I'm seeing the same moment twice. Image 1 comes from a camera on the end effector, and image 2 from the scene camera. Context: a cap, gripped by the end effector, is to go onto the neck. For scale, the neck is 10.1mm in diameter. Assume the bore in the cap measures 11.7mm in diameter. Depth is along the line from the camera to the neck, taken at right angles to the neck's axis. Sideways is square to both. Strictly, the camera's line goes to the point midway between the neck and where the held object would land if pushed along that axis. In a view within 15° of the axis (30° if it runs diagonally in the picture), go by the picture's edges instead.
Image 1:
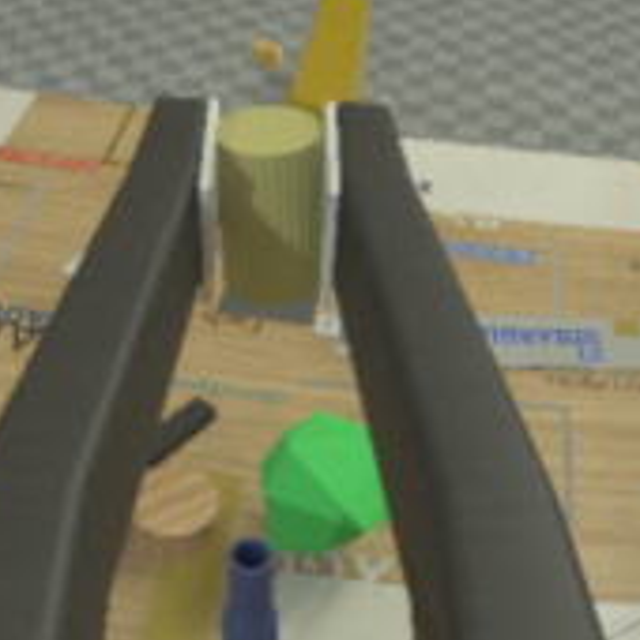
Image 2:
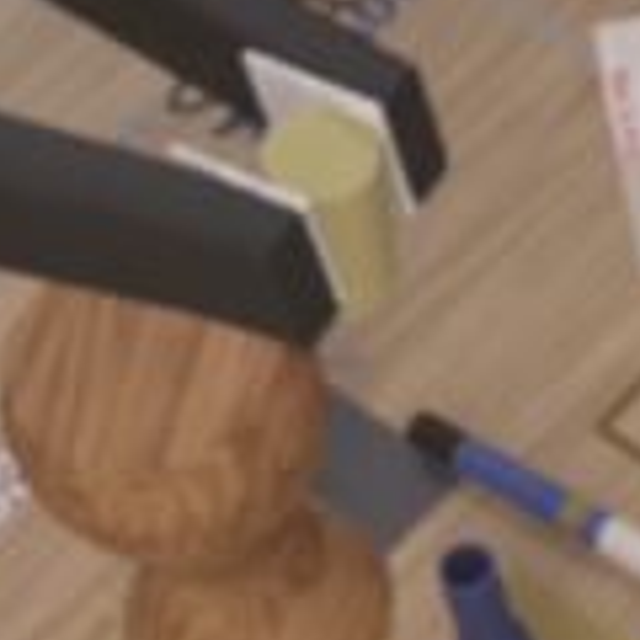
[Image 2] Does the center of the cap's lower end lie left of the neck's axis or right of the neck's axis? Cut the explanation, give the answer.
Left
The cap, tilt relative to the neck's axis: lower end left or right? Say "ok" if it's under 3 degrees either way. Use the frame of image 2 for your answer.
Left
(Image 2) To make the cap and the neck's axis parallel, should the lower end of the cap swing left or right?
Right
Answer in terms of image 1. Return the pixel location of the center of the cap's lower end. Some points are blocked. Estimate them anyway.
(273, 277)
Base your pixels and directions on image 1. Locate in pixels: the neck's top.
(250, 555)
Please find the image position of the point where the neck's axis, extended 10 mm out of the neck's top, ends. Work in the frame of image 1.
(250, 530)
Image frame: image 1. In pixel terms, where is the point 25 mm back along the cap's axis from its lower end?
(268, 149)
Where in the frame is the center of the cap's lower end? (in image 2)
(340, 273)
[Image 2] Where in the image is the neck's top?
(465, 566)
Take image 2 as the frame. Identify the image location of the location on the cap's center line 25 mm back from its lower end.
(323, 169)
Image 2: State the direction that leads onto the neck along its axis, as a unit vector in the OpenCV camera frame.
[0.03, 0.44, 0.90]
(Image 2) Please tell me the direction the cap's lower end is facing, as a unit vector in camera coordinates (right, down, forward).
[-0.07, 0.44, 0.89]
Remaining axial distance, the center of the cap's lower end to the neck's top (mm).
86.5 mm
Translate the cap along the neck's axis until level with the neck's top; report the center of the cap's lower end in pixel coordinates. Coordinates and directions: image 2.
(445, 576)
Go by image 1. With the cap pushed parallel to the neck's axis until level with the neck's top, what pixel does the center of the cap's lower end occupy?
(265, 562)
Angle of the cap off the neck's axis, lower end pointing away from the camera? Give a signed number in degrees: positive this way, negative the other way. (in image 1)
-5
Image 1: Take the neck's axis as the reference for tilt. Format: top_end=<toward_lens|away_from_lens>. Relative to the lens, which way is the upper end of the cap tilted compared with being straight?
top_end=away_from_lens
